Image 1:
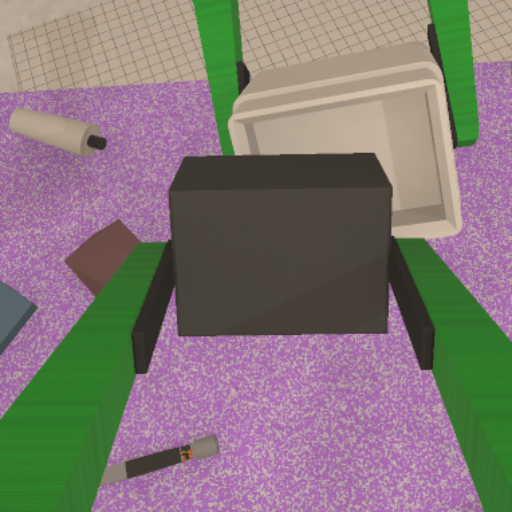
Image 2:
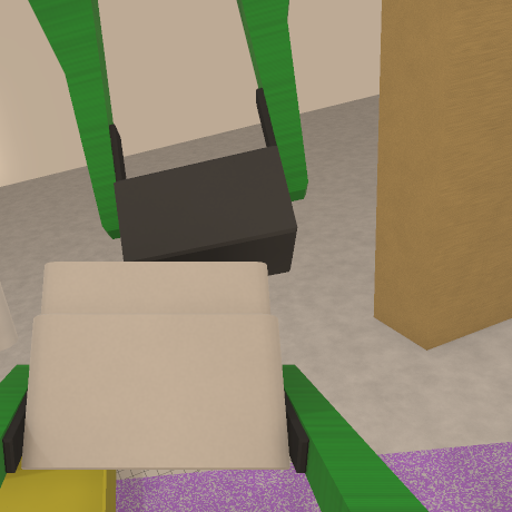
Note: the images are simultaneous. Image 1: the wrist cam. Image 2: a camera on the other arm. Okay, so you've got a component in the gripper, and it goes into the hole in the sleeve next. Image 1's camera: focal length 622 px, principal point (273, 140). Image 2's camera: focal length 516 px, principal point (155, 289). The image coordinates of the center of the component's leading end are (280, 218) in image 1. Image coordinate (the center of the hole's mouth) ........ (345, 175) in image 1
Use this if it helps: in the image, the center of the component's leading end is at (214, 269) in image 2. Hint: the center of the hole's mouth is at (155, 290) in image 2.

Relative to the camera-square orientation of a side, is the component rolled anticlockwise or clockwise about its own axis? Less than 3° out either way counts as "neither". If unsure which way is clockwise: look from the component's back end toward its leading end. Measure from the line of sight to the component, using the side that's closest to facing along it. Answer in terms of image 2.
neither

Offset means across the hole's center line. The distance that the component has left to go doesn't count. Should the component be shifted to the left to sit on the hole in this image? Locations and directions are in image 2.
Yes

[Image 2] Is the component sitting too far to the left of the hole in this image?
No

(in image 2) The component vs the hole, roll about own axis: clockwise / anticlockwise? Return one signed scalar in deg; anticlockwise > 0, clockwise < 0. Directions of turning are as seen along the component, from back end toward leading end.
-11

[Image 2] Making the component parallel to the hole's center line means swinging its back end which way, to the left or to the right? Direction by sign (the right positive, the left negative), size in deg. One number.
8

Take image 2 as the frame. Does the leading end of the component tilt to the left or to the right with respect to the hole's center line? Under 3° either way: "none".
Right

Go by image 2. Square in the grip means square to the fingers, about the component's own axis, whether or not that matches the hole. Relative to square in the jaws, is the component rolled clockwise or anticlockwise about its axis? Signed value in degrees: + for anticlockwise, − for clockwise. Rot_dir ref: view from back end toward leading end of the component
0

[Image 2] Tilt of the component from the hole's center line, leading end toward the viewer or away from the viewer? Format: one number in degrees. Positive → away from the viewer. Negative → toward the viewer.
1

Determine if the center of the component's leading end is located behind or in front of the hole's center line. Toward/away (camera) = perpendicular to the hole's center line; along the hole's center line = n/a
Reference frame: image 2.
Behind

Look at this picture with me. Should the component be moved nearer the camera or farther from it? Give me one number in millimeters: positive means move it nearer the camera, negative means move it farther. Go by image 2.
+6.3 mm
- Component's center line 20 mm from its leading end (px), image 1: (281, 255)
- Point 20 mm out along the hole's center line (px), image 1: (342, 209)
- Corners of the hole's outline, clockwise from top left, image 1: (242, 126), (427, 94), (447, 223), (271, 247)
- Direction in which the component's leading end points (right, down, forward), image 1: [0.00, -0.27, 0.96]
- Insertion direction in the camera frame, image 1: [0.14, -0.31, 0.94]
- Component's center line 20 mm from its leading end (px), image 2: (202, 205)
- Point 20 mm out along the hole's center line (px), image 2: (155, 222)
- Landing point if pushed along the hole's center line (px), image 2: (215, 297)
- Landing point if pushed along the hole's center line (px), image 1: (284, 204)

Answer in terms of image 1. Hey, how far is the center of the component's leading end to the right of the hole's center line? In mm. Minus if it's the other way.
-13.3

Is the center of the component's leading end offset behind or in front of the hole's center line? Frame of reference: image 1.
Behind

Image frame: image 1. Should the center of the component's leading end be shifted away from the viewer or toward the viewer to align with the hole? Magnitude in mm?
Toward, 10.8 mm
